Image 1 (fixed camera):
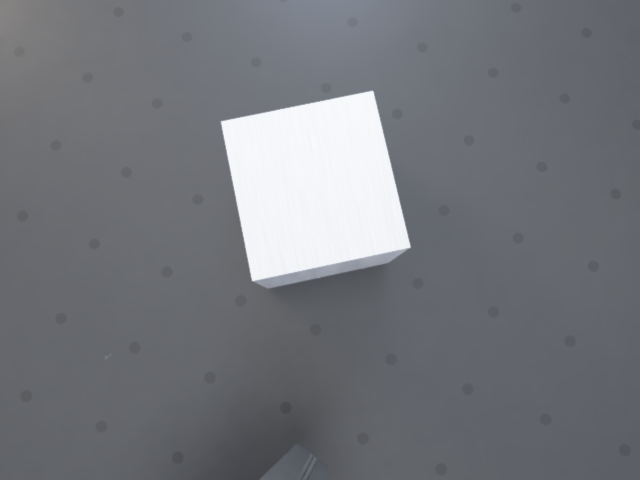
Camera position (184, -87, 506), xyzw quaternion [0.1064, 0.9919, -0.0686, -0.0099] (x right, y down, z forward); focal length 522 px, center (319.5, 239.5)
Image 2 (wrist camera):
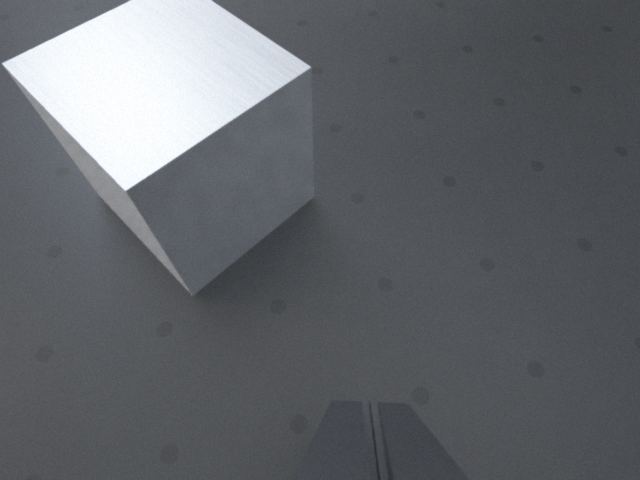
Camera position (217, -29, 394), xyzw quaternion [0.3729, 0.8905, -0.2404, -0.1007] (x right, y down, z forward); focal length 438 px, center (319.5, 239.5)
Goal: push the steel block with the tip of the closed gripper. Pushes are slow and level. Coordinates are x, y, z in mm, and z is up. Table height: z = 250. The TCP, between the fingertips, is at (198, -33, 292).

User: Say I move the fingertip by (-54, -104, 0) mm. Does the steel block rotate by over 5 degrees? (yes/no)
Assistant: yes

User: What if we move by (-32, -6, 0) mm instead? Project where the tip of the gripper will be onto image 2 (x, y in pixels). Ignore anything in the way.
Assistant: (434, 296)

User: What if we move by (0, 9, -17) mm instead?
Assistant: (388, 449)
